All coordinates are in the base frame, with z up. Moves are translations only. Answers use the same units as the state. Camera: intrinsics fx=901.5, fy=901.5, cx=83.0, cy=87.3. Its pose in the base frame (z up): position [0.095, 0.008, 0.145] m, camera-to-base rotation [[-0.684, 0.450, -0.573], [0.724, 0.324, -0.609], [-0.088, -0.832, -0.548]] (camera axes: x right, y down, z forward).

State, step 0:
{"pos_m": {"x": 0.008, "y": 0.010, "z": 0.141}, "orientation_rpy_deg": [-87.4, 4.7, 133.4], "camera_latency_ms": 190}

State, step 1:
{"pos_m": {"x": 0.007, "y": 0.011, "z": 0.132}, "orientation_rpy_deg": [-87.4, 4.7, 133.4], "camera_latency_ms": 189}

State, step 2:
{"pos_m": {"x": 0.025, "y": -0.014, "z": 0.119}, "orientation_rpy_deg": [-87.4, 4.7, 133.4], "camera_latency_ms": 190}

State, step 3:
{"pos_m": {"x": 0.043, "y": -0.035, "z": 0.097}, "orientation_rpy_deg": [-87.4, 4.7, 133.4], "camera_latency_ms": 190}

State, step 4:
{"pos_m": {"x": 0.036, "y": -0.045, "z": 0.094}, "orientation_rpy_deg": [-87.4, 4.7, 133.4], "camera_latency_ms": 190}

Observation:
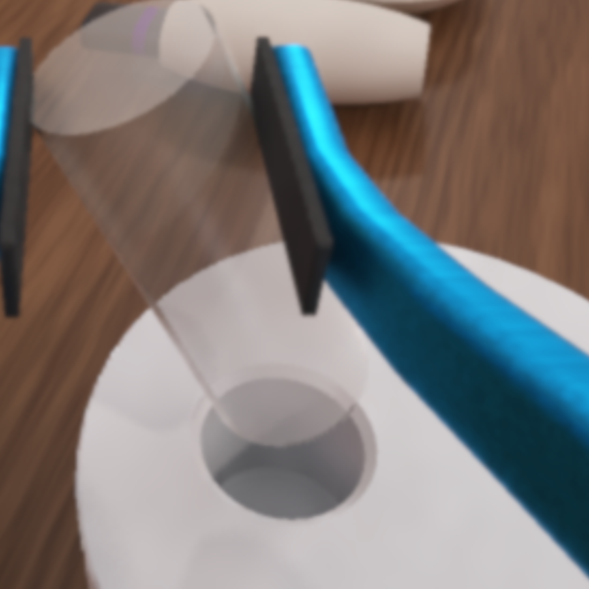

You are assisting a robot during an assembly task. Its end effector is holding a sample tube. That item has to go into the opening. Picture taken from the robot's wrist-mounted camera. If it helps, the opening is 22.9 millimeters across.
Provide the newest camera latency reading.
190 ms

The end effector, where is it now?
{"x": 0.036, "y": -0.045, "z": 0.094}

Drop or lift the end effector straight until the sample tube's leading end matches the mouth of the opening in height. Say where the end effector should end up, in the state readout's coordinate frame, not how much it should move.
{"x": 0.036, "y": -0.045, "z": 0.078}

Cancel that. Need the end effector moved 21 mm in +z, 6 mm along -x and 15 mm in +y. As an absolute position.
{"x": 0.030, "y": -0.030, "z": 0.115}

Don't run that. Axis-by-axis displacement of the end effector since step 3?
{"x": -0.007, "y": -0.010, "z": -0.003}
